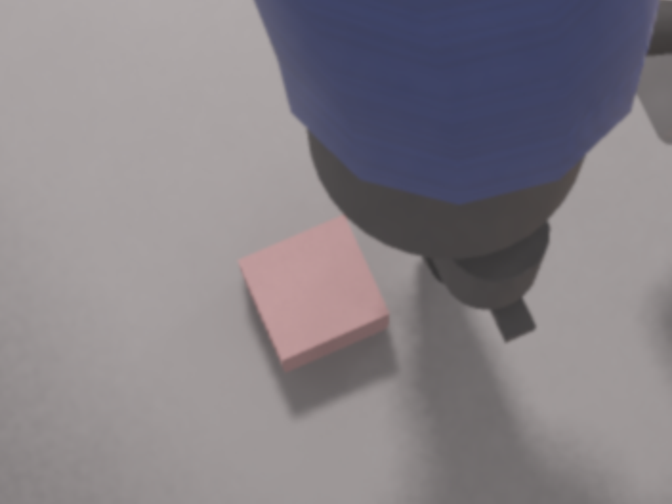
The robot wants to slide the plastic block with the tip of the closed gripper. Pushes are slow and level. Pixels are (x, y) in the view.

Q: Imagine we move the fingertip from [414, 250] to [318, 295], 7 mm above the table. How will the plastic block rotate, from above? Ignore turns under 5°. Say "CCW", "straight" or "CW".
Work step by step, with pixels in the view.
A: In the view, it goes mostly left.
The center of mass is at [314, 294].
The push's line passes through the center of mass.
Pushing left, through the center of mass, slides it with almost no turn.
Answer: straight
